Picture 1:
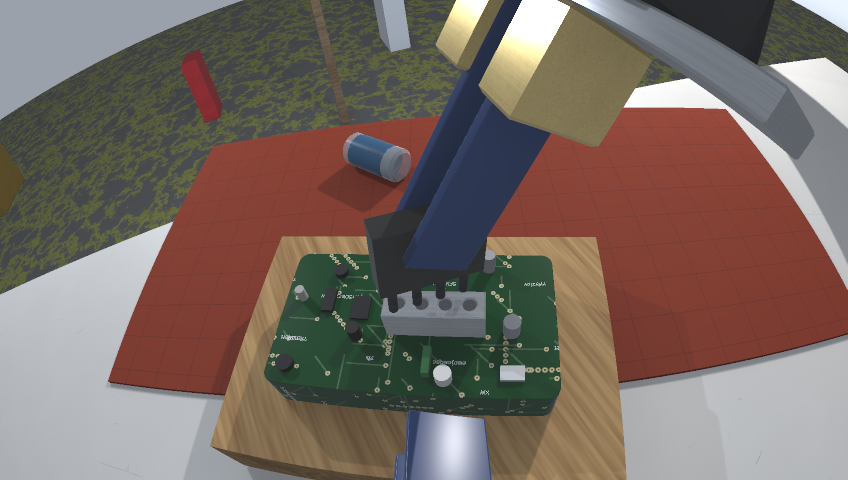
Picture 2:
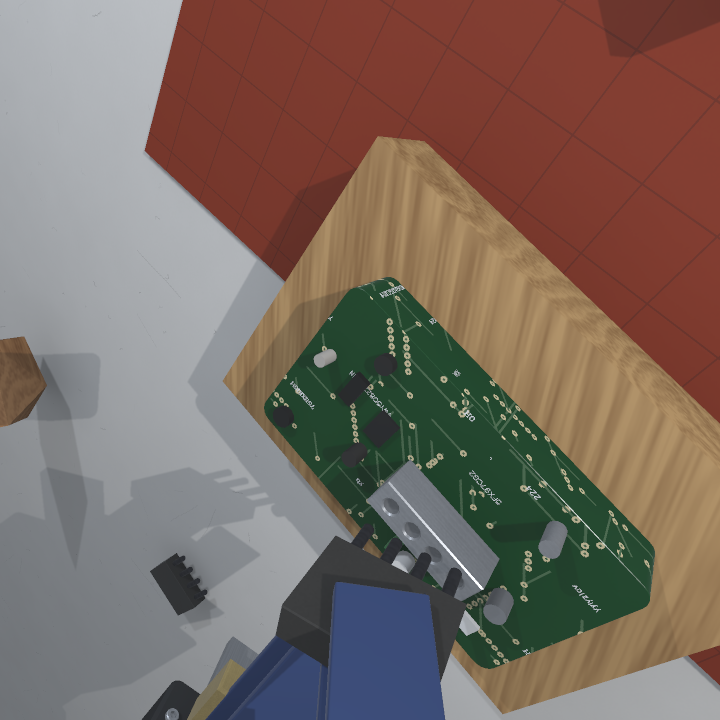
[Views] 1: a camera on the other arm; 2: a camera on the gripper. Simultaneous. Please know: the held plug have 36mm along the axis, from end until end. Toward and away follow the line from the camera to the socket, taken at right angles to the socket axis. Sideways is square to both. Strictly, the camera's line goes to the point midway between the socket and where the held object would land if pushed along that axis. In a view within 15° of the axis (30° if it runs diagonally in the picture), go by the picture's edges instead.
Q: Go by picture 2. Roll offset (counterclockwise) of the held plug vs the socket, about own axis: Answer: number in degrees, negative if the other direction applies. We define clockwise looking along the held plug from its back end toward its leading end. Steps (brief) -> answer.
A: Across its leading end, its midline runs from [363, 526] to [461, 575]
Matched to the socket, that would run from [373, 511] to [449, 589]
So it's rolled about 26° counterclockwise
Answer: 26
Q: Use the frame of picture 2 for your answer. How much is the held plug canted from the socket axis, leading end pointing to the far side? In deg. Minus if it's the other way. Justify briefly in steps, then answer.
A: If it were straight, the held plug would be seen about 46° from end-on
It's seen about 42° from end-on
Its back end leans 46 - 42 = 4° to the near side, so its leading end points to the far side
Answer: 4
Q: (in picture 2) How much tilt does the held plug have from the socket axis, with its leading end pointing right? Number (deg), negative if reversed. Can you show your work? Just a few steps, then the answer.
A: Leading end at [410, 550]
10 mm back along its center line: [397, 576]
If it were straight, that would be at [392, 575]
The difference has a component of 4.6 px right
At about 4.44 px/mm, that's 4.6 / 4.44 = 1.0 mm
Its back end leans asin(1.0 / 10) = 6° that way, so its leading end points left
Answer: -6
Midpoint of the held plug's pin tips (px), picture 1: [428, 298]
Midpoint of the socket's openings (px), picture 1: [433, 303]
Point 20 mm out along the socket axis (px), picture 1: [426, 266]
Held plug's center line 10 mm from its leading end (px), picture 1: [428, 278]
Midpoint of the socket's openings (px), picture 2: [421, 543]
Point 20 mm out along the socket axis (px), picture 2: [384, 594]
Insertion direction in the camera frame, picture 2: [0.53, -0.29, 0.80]
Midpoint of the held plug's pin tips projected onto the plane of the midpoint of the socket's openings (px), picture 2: [417, 541]
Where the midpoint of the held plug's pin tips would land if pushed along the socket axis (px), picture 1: [430, 305]
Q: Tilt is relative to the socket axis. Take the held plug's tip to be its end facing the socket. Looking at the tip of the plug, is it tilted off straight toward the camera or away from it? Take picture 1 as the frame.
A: Toward
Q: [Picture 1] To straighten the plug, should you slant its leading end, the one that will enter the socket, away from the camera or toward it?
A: away
